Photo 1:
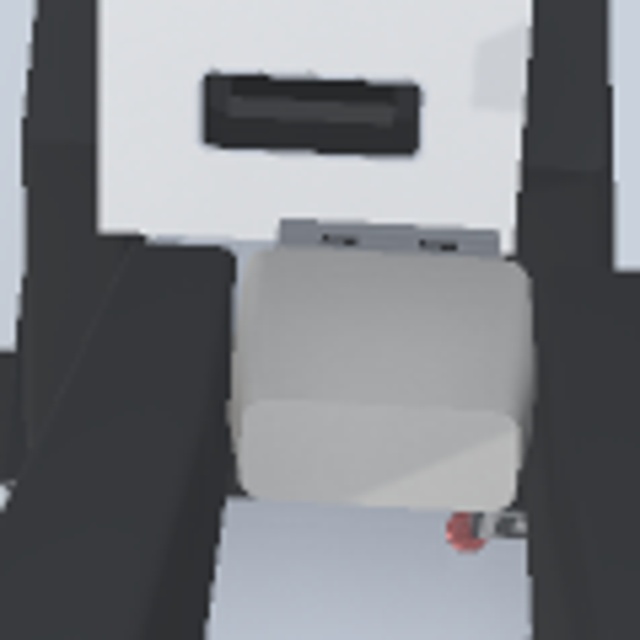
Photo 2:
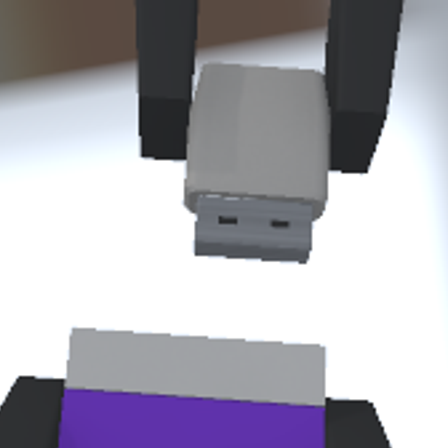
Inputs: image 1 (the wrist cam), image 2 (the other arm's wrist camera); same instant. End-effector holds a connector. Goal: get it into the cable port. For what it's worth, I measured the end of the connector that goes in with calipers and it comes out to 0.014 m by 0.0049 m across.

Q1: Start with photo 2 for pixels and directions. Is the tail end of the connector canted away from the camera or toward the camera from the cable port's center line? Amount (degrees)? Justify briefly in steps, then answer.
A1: Tip at [251, 252]
20 mm back along its center line: [259, 105]
If it were straight, that would be at [259, 105]
The difference has a component of 0.0 px away from the camera
At about 4.04 px/mm, that's 0.0 / 4.04 = 0.0 mm
Its tail end leans asin(0.0 / 20) = 0° that way
=> 0°
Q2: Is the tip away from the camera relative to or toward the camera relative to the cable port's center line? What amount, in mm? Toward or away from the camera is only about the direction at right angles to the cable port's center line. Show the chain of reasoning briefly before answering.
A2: Photo 2: tip at [251, 252], cable port at [196, 363]
Photo 1: tip at [387, 256], cable port at [310, 115]
Let g be the gap along the axis, d the offset away from photo 2's camera, and s the offset to the right in photo 2
s ≈ 5.8 mm
In photo 2 it looks 13.6 mm out along the axis: 0.95 g - 0.31 d + 0.01 s = 13.6
In photo 1 it looks 8.3 mm out along the axis: 0.42 g - 0.91 d - 0.04 s = 8.3
Solving: g = 13.2 mm, d = -3.3 mm
=> 3.3 mm toward
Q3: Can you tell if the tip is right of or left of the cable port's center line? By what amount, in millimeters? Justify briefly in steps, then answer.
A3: Tip at [251, 252], cable port at [196, 363]
Gap along the axis ≈ 13.2 mm
Pushed straight in, it lands at [245, 357]
Its miss has a component of 49.1 px right
Scale that way ≈ 8.52 px/mm
Offset = 49.1 / 8.52 = 5.8 mm
=> 5.8 mm right
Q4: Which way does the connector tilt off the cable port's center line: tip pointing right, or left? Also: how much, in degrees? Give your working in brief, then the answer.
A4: Tip at [251, 252]
20 mm back along its center line: [259, 105]
If it were straight, that would be at [259, 105]
The difference has a component of 0.3 px right
At about 8.0 px/mm, that's 0.3 / 8.0 = 0.0 mm
Its tail end leans asin(0.0 / 20) = 0° that way
=> 0°
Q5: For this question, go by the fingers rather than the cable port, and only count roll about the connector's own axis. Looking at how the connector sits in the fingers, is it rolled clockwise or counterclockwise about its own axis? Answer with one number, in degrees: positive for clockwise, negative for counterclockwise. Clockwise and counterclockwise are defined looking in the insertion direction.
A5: 0
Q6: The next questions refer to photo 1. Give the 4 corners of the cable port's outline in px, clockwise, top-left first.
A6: [203, 72], [422, 83], [417, 158], [201, 146]
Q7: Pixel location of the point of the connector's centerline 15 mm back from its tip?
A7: [382, 375]
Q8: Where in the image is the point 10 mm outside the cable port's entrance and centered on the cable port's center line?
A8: [303, 180]
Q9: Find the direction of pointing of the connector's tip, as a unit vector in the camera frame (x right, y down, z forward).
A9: [0.05, -0.42, 0.91]
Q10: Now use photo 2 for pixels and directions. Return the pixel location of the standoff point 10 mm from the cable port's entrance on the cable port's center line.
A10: [201, 285]
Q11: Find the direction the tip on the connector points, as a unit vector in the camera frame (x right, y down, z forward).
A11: [-0.07, 0.94, -0.34]
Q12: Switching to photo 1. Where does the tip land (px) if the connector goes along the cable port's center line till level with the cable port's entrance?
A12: [392, 165]
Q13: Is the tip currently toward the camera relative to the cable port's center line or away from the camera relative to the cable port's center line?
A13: away
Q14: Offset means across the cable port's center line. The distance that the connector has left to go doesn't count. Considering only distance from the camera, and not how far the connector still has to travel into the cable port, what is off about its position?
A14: It is too far from the camera
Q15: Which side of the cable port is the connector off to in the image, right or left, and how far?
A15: Right, 5.8 mm
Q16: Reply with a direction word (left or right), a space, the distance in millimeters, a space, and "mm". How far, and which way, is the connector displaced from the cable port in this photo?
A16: right 5.8 mm
